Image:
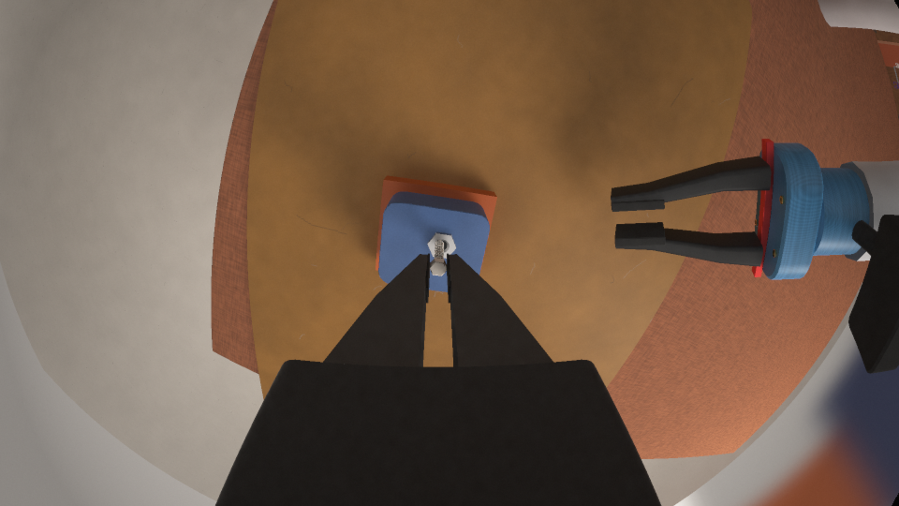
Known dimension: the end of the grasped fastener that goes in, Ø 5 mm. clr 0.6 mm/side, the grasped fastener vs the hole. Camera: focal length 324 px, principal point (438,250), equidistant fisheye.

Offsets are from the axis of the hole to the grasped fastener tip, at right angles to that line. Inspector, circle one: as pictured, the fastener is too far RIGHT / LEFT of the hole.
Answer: Left

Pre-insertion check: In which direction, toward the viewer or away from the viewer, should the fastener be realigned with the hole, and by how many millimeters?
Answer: Away from the viewer, 2.2 mm

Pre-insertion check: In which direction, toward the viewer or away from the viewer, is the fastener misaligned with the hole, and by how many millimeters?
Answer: Toward the viewer, 2.2 mm

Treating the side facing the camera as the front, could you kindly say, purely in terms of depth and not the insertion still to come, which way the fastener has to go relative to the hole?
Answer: Toward the back
